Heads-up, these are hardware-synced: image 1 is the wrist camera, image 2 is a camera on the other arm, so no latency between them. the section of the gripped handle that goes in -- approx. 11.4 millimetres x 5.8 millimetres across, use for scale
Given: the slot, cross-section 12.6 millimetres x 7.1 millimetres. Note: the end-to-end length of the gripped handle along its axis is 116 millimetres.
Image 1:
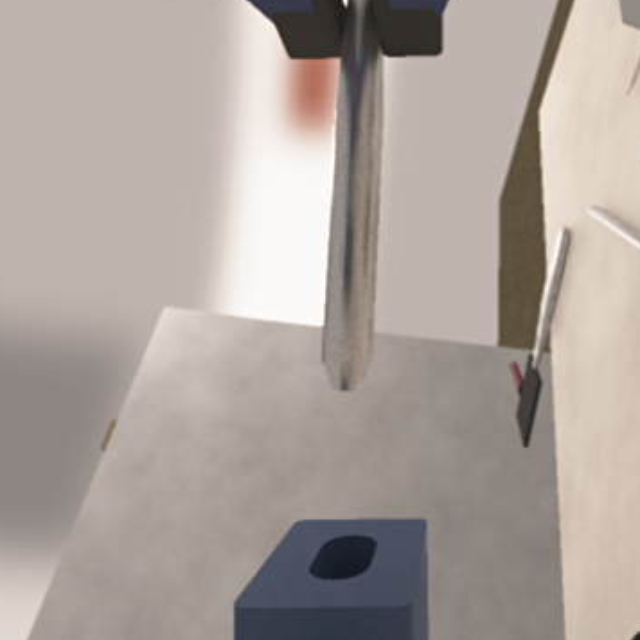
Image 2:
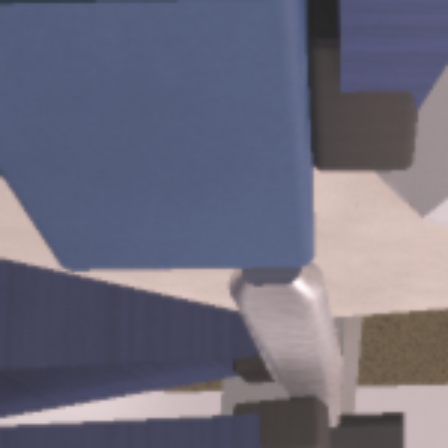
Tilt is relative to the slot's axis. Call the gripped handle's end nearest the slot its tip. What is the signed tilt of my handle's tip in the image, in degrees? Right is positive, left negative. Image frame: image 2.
-4°
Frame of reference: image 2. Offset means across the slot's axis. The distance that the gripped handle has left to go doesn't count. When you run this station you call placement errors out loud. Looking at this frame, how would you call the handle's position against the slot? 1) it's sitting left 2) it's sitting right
2
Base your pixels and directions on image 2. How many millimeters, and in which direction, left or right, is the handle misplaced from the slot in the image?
6.4 mm, right
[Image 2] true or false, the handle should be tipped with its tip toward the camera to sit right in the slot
false
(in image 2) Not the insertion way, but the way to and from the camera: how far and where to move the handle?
2.4 mm farther from the camera
